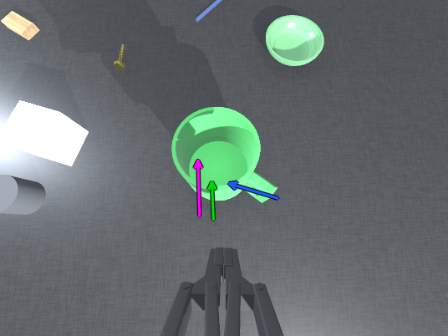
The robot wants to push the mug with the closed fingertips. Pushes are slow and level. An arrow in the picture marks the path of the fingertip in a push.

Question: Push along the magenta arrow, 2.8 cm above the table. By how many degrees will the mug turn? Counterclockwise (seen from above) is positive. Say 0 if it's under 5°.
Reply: -35
